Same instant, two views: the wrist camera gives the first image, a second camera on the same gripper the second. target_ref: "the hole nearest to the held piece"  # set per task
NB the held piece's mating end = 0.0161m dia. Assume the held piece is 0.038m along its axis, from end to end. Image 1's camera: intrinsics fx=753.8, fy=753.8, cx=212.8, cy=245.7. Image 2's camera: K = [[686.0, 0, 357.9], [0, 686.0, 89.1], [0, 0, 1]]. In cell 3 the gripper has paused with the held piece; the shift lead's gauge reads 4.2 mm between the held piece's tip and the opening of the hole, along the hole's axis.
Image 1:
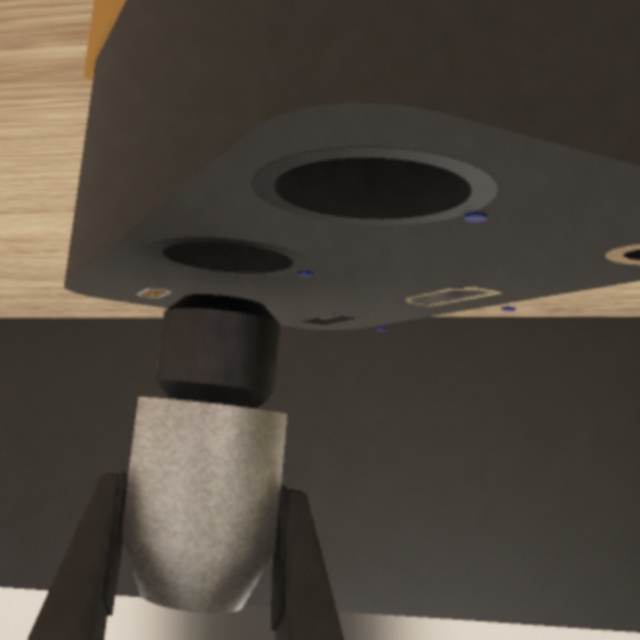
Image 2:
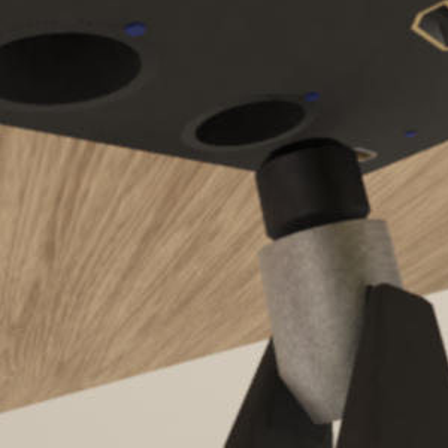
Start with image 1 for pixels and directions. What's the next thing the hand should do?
Move the held piece 0.008 m toward the camera. Then guide it straight in.
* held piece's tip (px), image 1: (223, 302)
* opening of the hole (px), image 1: (227, 258)
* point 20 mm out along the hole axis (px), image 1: (213, 419)
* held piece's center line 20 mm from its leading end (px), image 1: (207, 452)
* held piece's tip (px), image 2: (302, 150)
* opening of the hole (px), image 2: (251, 124)
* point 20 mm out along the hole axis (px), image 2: (279, 255)
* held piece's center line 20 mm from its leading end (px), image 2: (331, 279)
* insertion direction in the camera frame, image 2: [-0.25, -0.89, 0.37]
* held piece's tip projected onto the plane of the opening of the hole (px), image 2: (296, 125)
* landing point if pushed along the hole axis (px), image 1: (226, 271)
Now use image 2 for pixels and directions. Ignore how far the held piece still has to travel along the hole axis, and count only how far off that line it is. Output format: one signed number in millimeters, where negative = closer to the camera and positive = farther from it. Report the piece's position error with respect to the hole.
5
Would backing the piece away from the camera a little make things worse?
Yes
